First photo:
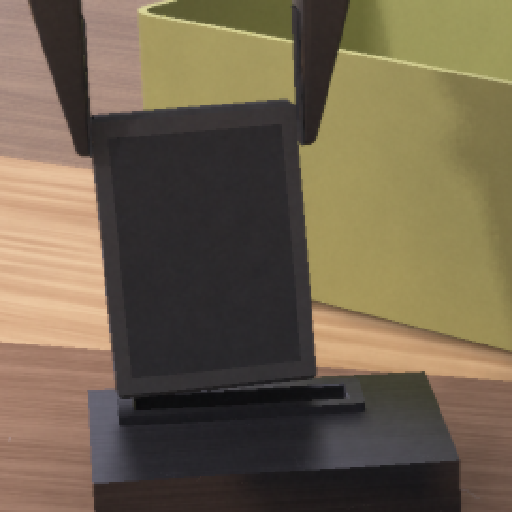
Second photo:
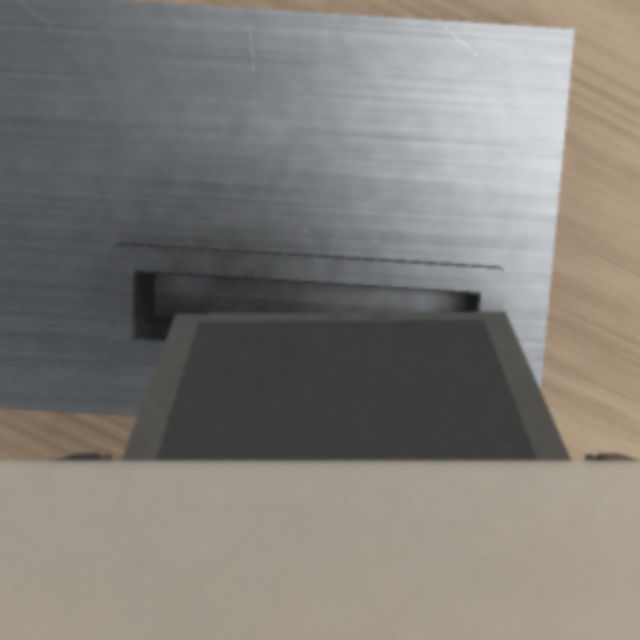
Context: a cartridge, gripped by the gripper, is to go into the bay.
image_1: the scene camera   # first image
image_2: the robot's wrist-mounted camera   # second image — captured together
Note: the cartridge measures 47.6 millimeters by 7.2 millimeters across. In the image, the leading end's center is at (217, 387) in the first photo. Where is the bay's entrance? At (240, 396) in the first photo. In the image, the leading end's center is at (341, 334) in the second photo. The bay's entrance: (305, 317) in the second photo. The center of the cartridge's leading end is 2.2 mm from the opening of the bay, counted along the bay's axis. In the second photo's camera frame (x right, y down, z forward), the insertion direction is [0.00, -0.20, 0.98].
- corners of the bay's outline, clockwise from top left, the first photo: (133, 395), (343, 383), (347, 397), (135, 410)
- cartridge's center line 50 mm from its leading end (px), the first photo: (198, 180)
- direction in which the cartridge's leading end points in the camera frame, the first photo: [0.05, 0.96, 0.27]
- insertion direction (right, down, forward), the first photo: [-0.01, 0.93, 0.37]
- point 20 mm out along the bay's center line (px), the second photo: (298, 345)
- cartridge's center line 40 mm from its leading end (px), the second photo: (345, 443)
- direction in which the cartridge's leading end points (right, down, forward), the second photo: [-0.03, -0.32, 0.95]
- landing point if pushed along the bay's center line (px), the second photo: (341, 331)
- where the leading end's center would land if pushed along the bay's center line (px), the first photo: (217, 395)
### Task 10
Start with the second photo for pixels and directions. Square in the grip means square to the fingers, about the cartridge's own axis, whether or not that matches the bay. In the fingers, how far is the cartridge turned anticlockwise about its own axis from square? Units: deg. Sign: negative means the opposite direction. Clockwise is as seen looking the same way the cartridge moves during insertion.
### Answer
0
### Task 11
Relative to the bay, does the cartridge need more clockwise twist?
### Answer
Yes.
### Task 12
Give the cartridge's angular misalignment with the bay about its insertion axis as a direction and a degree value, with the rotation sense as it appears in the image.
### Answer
anticlockwise 4 deg
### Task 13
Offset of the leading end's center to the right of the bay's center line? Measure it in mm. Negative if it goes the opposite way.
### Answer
+5.3
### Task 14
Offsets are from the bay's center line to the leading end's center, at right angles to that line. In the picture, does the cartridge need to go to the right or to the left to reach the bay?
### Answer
It needs to go to the left.
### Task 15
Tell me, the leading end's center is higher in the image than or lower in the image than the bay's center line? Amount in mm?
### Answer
lower, 2.1 mm
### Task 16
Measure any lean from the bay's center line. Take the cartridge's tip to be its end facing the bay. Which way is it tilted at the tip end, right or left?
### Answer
left
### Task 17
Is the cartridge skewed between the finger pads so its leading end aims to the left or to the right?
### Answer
left
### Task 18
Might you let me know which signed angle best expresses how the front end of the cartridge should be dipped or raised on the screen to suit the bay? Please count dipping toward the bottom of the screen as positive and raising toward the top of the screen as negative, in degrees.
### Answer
+7°
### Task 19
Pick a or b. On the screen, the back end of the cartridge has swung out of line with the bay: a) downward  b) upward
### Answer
a
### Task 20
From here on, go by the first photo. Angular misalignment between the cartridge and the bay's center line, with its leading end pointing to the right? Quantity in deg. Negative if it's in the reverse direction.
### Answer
+2
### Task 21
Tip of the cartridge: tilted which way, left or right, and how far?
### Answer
2° to the right
